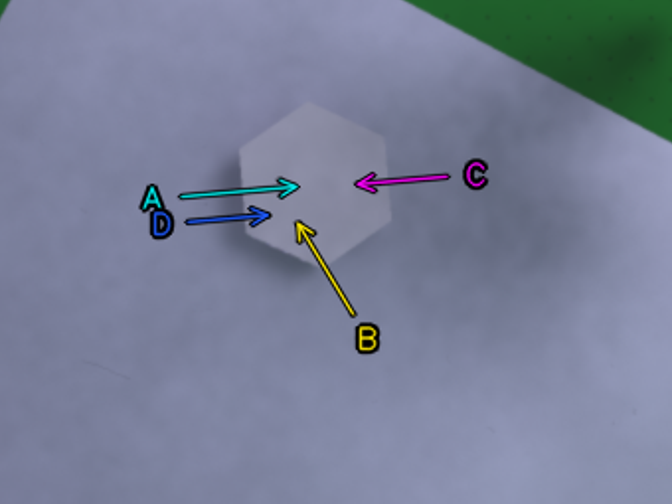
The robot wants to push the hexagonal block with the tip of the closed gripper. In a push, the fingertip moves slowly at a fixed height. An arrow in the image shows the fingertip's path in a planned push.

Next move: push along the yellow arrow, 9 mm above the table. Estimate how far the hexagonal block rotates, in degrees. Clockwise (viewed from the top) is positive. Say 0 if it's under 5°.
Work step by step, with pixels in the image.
The push goes from (353, 314) to (298, 223).
In the image, it goes mostly up.
The center of mass is at (314, 187).
The push's line passes left of the center of mass.
Pushing up, left of the center of mass, turns it clockwise.
Answer: 22
